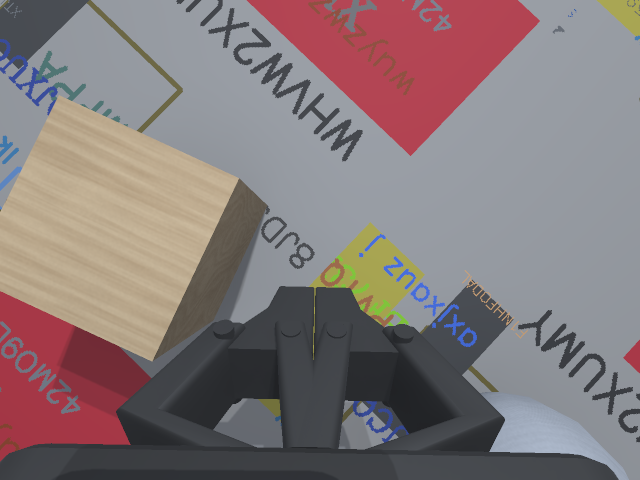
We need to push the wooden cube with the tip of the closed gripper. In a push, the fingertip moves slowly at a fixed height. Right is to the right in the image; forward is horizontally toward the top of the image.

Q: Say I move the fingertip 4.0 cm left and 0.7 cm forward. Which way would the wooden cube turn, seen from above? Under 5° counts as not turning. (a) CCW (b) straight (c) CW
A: c

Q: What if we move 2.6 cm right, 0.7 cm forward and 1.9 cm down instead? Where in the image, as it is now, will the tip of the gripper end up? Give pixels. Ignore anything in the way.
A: (390, 280)

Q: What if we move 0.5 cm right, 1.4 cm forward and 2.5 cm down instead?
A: (328, 260)

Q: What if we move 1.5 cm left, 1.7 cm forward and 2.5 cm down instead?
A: (274, 252)
